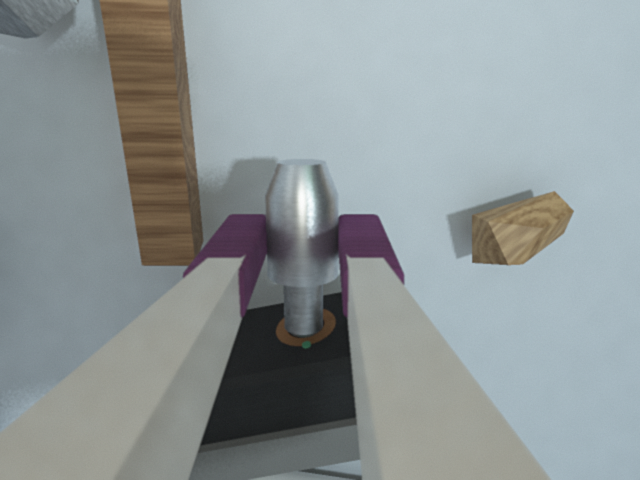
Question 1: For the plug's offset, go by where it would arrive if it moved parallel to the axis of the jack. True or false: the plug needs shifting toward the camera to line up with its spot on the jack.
False
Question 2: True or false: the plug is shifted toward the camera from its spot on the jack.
True
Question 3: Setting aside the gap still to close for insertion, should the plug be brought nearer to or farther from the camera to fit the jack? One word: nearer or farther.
farther
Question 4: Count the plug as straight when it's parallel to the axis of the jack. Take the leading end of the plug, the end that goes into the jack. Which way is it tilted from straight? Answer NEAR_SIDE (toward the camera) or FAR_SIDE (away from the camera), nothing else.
NEAR_SIDE
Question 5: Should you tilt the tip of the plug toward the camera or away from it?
away
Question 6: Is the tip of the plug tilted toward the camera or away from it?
toward
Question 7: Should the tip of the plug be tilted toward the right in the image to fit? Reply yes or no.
yes
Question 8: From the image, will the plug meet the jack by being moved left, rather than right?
No
